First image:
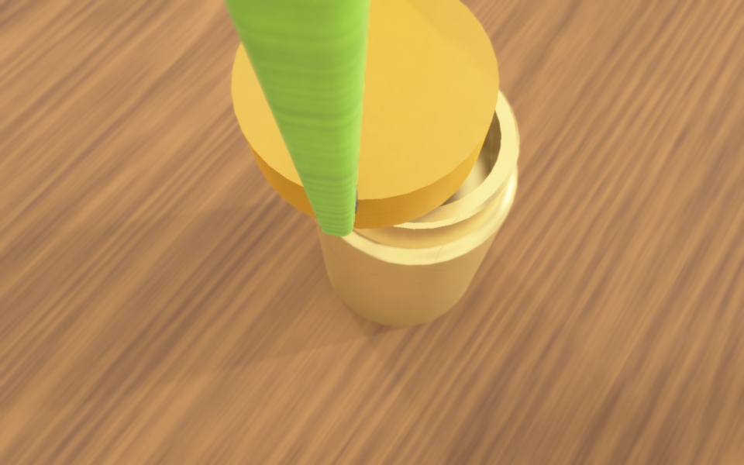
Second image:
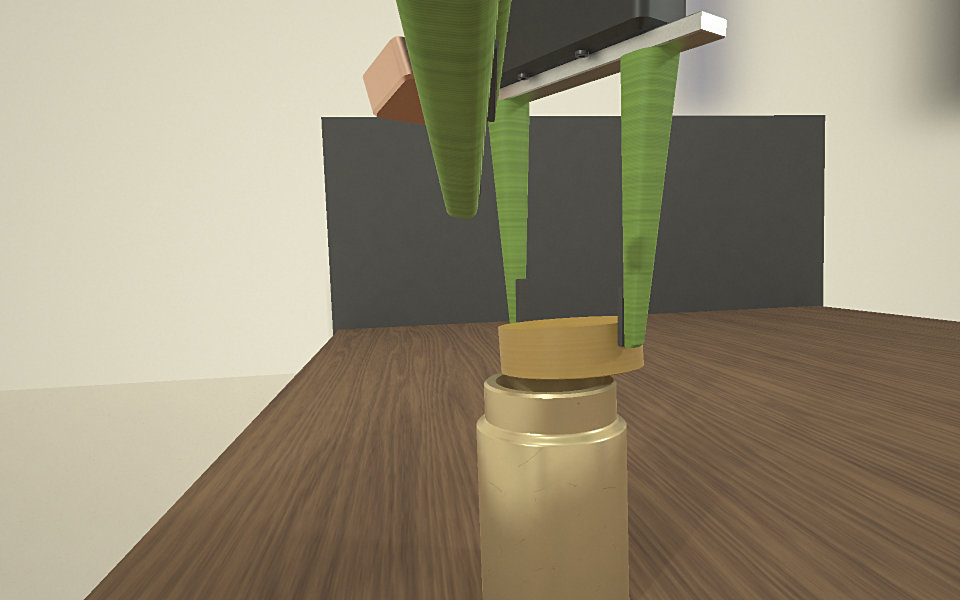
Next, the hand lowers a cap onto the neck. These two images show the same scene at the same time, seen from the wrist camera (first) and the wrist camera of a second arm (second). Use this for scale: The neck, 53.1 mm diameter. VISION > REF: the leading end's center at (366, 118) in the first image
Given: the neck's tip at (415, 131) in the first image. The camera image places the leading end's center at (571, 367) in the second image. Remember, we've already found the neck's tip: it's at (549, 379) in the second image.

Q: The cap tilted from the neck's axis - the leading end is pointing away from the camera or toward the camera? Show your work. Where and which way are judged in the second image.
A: If it were straight, the cap would be seen about 79° from end-on
It's seen about 82° from end-on
Its rear end leans 82 - 79 = 3° away from the camera, so its leading end points toward the camera
So: Toward
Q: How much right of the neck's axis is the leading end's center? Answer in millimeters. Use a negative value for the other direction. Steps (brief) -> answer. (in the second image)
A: Leading end at (571, 367), neck at (549, 379)
Gap along the axis ≈ 3.1 mm
Pushed straight on, it lands at (571, 374)
Its miss has a component of 22.5 px right
Scale that way ≈ 2.46 px/mm
Offset = 22.5 / 2.46 = 9.1 mm
So: 9.1
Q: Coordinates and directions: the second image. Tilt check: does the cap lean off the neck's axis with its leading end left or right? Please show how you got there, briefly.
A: Leading end at (571, 367)
10 mm back along its center line: (569, 343)
If it were straight, that would be at (570, 343)
The difference has a component of 1.1 px left
At about 2.43 px/mm, that's 1.1 / 2.43 = 0.5 mm
Its rear end leans asin(0.5 / 10) = 3° that way, so its leading end points right
So: Right
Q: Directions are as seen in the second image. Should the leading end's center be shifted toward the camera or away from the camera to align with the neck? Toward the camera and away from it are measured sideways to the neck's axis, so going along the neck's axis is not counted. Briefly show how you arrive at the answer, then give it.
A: The second image: leading end at (571, 367), neck at (549, 379)
The first image: leading end at (366, 118), neck at (415, 131)
Let g be the gap along the axis, d the offset away from the second image's camera, and s the offset to the right in the second image
s ≈ 9.2 mm
In the second image it looks 4.8 mm out along the axis: 0.98 g + 0.21 d = 4.8
In the first image it looks 1.5 mm out along the axis: 0.54 g - 0.62 d + 0.57 s = 1.5
Solving: g = 3.0 mm, d = 8.7 mm
So: Toward
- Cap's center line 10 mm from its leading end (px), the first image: (365, 97)
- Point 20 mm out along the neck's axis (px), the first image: (422, 82)
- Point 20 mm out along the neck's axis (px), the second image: (547, 330)
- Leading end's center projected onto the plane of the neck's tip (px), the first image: (366, 125)
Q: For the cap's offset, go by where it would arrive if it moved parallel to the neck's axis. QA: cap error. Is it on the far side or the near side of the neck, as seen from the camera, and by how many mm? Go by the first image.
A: Far side, 0.9 mm
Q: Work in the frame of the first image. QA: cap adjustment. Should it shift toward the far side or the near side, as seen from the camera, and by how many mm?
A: Near side, 0.9 mm
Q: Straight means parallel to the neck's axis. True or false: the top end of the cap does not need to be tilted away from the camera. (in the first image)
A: False
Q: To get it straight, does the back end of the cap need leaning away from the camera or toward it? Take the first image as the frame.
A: Away from the camera
